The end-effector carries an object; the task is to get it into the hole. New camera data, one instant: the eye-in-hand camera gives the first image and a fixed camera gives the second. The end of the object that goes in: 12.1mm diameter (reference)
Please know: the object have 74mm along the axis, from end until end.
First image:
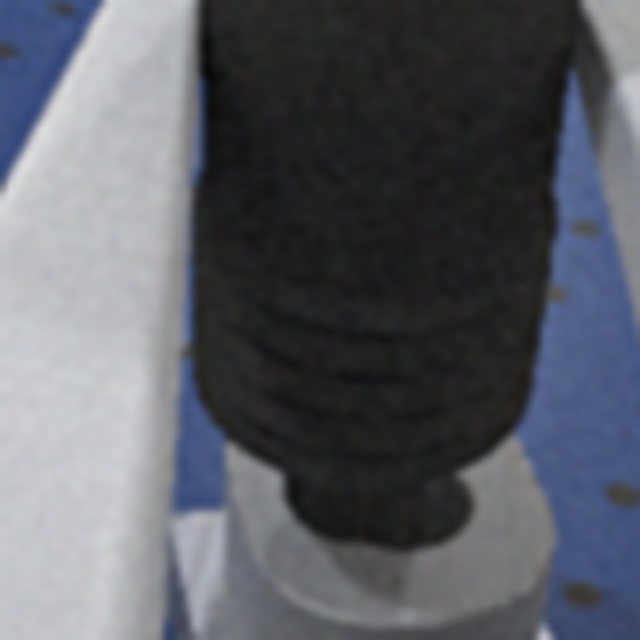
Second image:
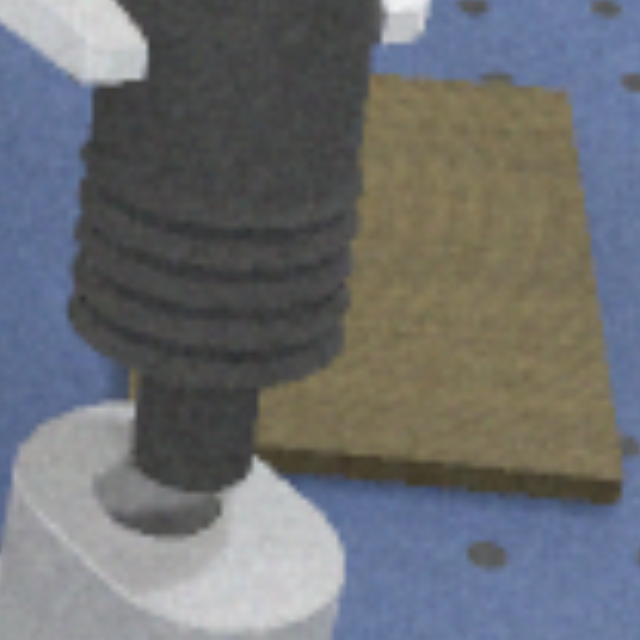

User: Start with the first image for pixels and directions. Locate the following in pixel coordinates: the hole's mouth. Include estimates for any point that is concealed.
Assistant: [400, 501]
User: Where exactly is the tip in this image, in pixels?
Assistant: [353, 493]
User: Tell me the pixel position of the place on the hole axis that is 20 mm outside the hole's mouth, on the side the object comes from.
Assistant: [416, 318]
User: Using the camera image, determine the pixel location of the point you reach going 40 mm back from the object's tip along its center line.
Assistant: [381, 128]
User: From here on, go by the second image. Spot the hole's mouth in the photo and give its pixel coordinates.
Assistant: [157, 495]
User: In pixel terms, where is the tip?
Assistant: [190, 462]
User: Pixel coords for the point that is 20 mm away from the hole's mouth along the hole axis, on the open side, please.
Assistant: [188, 332]
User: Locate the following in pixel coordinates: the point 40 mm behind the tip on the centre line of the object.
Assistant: [229, 98]
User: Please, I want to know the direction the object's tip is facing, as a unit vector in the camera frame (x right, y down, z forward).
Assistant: [-0.05, 0.93, 0.35]
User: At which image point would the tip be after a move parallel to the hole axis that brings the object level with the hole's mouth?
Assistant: [187, 479]
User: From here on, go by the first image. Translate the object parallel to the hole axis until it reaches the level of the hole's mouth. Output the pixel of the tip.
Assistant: [351, 512]
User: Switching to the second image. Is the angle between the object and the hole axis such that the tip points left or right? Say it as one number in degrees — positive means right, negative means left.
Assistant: 4
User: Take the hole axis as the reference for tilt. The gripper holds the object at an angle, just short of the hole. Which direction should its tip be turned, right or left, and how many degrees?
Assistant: Left, 4 degrees
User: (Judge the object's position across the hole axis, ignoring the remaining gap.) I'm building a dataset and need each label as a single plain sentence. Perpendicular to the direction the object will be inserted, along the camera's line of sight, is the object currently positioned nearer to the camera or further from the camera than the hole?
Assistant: It is positioned further from the camera.
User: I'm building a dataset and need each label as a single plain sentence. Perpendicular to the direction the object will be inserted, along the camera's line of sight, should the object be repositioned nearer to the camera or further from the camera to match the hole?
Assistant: It should be repositioned nearer to the camera.
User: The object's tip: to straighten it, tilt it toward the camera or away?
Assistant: Away, by 6°.
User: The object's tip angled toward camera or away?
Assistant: toward
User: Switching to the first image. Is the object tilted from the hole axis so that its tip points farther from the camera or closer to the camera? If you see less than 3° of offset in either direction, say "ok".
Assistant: farther
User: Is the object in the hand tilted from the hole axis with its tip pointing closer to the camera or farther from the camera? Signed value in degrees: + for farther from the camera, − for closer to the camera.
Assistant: 8
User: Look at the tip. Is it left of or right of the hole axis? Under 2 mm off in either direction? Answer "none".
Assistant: left
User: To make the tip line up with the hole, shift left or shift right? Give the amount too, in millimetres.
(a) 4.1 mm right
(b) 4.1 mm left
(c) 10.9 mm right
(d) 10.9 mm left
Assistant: a
